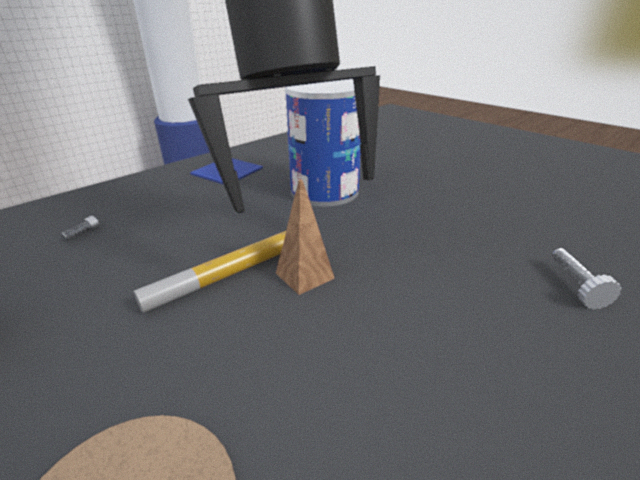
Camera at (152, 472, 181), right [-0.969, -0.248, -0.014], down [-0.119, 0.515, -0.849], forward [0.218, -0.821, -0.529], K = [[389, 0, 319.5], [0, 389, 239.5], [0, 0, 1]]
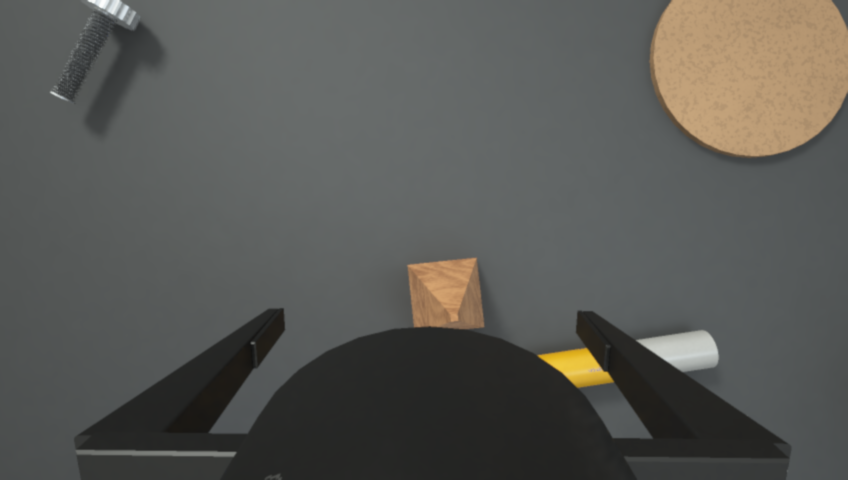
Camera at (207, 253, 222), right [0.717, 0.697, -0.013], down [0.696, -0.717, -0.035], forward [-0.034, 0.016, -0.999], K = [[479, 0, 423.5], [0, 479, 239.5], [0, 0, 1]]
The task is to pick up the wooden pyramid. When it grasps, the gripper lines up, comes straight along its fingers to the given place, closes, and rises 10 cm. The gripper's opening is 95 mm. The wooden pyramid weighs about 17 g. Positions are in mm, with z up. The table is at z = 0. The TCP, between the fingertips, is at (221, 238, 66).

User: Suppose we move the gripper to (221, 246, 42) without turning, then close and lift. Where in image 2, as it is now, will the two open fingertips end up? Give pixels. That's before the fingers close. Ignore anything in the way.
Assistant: (319, 295) and (571, 297)

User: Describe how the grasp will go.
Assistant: It's held firmly, and lifts cleanly.

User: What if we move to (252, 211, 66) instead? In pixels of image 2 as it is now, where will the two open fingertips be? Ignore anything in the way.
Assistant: (294, 446) and (588, 449)

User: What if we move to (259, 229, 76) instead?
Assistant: (343, 432) and (659, 436)

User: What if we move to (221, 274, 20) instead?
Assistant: (378, 242) and (604, 243)

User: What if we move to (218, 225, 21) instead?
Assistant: (291, 322) and (518, 324)
